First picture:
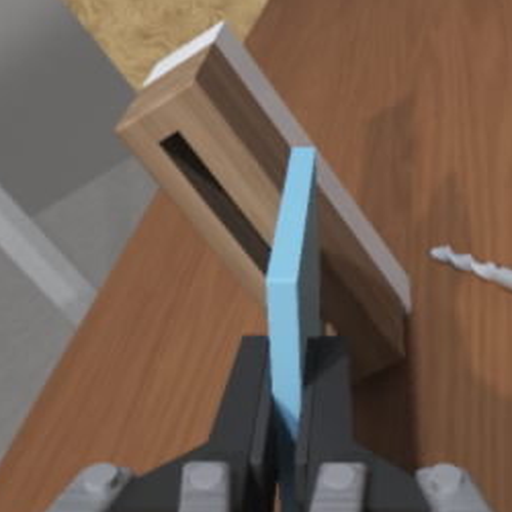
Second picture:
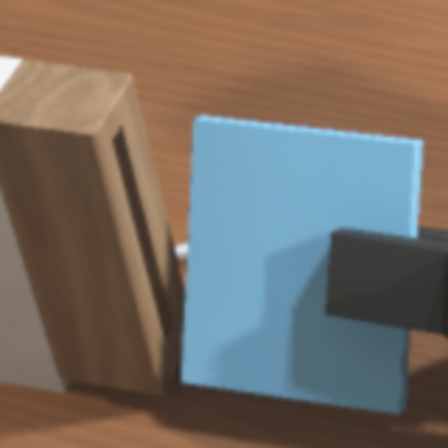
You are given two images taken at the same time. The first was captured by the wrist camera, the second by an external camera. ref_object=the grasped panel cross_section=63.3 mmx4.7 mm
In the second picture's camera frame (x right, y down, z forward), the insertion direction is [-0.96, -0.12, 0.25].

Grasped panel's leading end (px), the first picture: [308, 279]
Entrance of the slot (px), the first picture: [256, 248]
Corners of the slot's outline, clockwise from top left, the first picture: [157, 143], [178, 129], [344, 341], [325, 351]
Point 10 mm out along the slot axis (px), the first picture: [251, 270]
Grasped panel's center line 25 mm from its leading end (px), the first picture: [300, 342]
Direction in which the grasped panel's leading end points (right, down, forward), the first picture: [0.00, -0.48, 0.88]
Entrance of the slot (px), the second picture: [144, 237]
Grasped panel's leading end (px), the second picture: [191, 249]
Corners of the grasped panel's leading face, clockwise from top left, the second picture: [193, 118], [201, 116], [189, 376], [181, 381]
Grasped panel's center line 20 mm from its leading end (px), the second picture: [269, 259]
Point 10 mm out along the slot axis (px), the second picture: [183, 243]
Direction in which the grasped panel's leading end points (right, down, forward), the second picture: [-0.96, -0.10, 0.25]
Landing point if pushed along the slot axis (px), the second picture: [165, 245]
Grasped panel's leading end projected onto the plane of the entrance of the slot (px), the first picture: [310, 264]
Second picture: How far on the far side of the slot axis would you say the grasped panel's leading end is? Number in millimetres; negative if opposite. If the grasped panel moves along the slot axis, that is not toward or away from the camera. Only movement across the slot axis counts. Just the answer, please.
12.6
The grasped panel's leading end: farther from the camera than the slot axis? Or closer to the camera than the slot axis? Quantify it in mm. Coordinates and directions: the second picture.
12.6 mm farther
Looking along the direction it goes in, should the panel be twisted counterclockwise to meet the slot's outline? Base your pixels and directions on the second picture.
Yes.
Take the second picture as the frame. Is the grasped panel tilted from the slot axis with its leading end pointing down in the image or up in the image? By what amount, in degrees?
1° down
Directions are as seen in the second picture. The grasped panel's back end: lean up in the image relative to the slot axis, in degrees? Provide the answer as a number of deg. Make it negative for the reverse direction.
1
